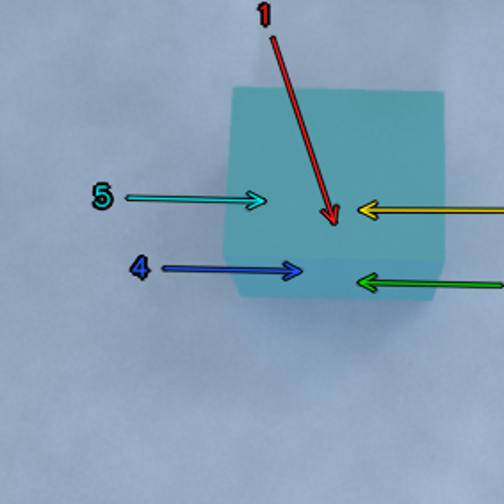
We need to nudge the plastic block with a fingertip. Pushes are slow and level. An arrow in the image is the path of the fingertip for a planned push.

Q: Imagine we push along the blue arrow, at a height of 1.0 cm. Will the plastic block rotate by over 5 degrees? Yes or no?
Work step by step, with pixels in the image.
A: The push goes from [164, 268] to [299, 271].
In the image, it goes mostly right.
The center of mass is at [337, 199]. Projected to the push's height, it's at [338, 209].
The push's line passes below the center of mass.
Pushing right, below the center of mass, turns it counterclockwise.
Answer: Yes
